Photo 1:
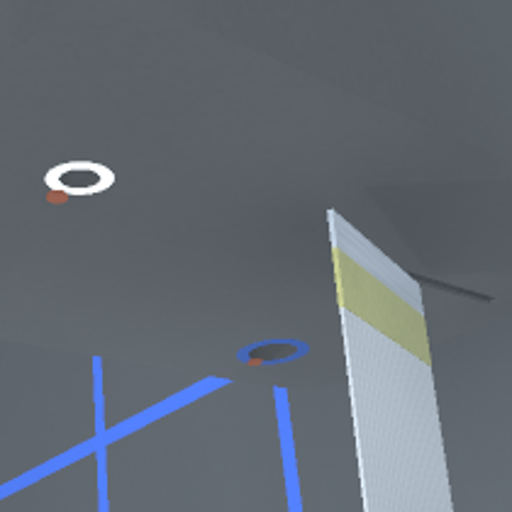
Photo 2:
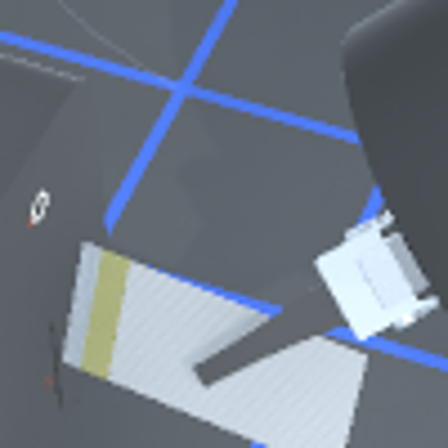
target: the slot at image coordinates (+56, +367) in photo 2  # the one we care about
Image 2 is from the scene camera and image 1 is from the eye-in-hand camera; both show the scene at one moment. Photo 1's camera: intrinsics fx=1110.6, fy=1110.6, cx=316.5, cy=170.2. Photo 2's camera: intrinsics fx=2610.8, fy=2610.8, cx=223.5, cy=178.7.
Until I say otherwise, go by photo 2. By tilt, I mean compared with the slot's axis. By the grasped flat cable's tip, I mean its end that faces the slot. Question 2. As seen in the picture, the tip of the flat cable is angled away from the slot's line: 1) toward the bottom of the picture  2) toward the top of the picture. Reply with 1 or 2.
2
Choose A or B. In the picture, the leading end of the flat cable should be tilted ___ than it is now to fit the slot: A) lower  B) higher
A
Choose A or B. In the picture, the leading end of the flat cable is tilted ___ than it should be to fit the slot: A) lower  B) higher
B
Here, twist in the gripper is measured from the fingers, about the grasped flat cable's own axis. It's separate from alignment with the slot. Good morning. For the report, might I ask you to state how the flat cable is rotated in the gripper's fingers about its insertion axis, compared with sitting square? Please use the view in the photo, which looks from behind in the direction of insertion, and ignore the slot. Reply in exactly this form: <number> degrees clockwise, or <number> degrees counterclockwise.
17.8 degrees counterclockwise
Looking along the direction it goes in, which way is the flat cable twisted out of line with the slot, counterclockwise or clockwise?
It's twisted 22.4° clockwise out of line.
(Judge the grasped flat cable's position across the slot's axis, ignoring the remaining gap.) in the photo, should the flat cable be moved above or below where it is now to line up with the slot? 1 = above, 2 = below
2
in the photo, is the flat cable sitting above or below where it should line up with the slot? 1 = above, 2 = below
1
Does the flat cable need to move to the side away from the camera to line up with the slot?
Yes
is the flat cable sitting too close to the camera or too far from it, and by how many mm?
too close to the camera, 9.2 mm
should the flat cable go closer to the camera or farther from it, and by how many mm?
farther from the camera, 9.2 mm
